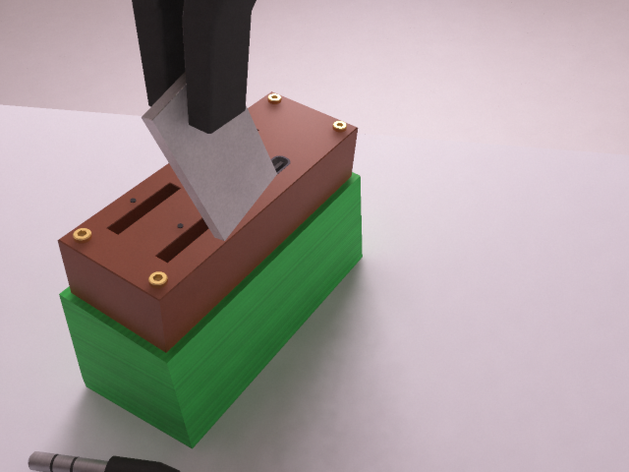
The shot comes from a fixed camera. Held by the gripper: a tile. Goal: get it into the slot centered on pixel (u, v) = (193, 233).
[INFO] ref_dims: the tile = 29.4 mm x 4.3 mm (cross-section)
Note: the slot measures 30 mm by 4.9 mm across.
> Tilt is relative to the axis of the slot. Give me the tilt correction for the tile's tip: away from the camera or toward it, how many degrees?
Toward the camera, 4.1°
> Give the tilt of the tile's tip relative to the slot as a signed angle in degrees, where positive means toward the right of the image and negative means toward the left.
+20.6°
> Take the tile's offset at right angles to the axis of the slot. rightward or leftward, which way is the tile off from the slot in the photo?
rightward
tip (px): (246, 205)
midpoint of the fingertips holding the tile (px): (197, 107)
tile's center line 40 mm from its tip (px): (196, 109)
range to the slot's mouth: 22.3 cm
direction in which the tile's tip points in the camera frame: [0.27, 0.62, 0.73]
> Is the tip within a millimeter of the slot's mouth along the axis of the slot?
no
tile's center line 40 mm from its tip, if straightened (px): (247, 95)
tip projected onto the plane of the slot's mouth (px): (246, 234)
